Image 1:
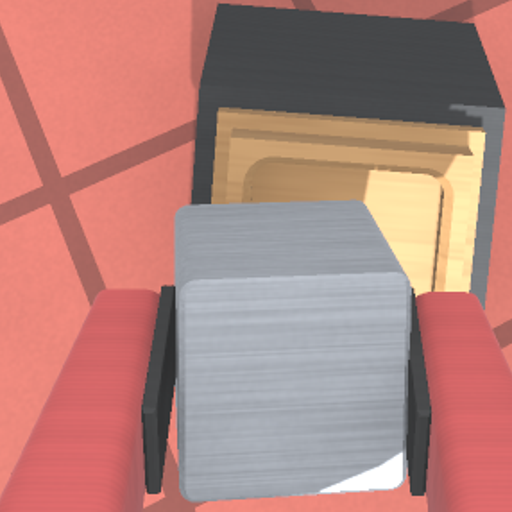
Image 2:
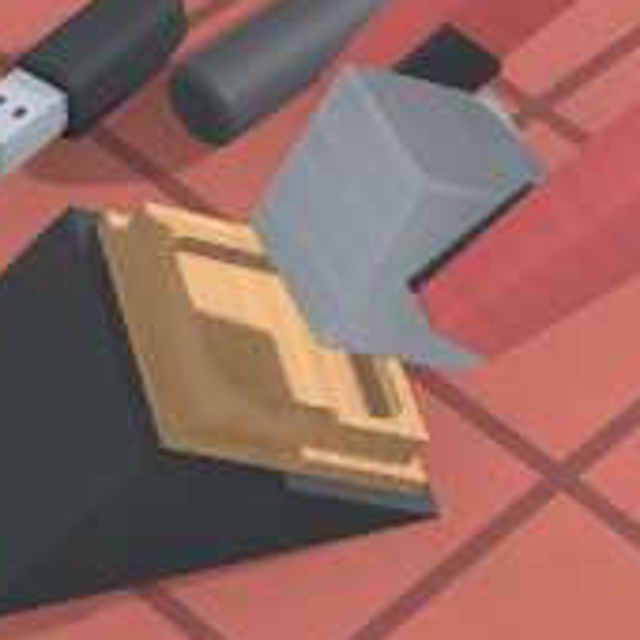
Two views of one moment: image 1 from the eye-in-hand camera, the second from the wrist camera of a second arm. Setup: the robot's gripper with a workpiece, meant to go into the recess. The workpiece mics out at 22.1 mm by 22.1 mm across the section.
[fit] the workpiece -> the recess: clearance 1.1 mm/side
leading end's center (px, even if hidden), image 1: (271, 294)
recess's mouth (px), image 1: (342, 264)
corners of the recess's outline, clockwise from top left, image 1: (253, 163), (447, 178), (428, 362), (239, 348)
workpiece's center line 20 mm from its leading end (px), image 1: (292, 375)
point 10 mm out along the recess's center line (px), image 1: (345, 296)
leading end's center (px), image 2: (360, 299)
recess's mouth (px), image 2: (286, 320)
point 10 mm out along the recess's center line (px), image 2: (331, 261)
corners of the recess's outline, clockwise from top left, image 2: (173, 225), (344, 268), (400, 416), (222, 378)
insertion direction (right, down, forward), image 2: [-0.57, 0.67, 0.47]
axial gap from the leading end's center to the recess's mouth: 13 mm
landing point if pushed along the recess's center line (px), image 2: (300, 375)
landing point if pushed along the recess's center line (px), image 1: (273, 253)
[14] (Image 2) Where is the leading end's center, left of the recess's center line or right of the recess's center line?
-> right
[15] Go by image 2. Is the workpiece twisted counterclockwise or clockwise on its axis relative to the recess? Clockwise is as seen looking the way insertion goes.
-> counterclockwise
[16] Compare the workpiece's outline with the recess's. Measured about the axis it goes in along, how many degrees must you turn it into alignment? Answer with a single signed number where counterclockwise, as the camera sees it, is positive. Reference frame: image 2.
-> -3.9 degrees
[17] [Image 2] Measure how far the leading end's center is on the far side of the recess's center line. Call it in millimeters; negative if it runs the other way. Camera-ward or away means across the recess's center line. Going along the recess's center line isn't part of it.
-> -7
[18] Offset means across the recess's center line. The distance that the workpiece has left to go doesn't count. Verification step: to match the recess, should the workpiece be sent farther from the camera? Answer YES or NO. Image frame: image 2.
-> YES
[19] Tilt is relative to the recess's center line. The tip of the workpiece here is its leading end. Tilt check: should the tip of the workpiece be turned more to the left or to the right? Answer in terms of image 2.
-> left
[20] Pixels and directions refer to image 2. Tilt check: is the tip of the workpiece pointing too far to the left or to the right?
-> right
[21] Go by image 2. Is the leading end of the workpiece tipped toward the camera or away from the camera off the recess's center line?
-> toward
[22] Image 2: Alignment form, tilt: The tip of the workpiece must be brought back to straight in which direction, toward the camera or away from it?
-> The tip must be brought back 5.0° away from the camera.
